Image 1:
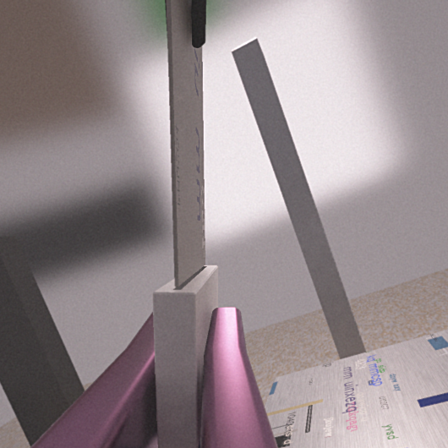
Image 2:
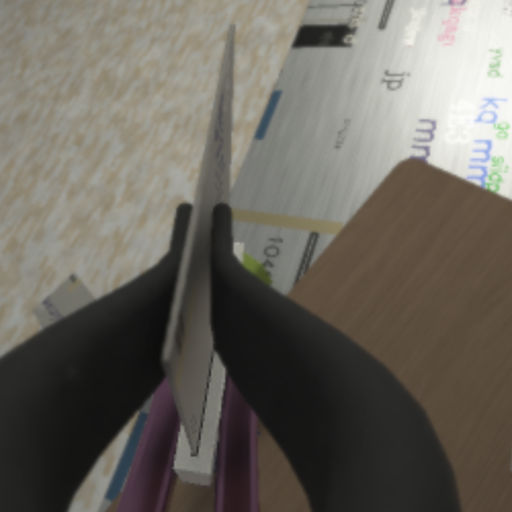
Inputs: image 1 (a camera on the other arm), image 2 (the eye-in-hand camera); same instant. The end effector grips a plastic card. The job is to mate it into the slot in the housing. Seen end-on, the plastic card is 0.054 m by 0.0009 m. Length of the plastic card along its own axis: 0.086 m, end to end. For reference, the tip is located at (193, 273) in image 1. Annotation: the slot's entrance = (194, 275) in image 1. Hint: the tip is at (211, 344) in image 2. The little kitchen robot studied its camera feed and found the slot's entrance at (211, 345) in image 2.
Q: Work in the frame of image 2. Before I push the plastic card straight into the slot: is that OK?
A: Yes. It's lined up and straight, so push it straight in.
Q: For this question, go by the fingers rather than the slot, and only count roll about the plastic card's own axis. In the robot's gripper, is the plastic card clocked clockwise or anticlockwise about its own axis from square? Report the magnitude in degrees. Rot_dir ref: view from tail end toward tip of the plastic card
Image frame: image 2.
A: 8° clockwise
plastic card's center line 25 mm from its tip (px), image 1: (191, 181)
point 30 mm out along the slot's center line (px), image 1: (192, 164)
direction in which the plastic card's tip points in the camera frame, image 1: [0.00, 0.98, 0.19]
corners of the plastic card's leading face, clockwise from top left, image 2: (224, 256), (227, 257), (196, 448), (193, 447)
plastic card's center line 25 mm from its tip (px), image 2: (210, 313)
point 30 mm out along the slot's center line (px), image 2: (211, 307)
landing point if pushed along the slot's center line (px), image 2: (211, 345)
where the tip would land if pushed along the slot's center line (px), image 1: (193, 275)
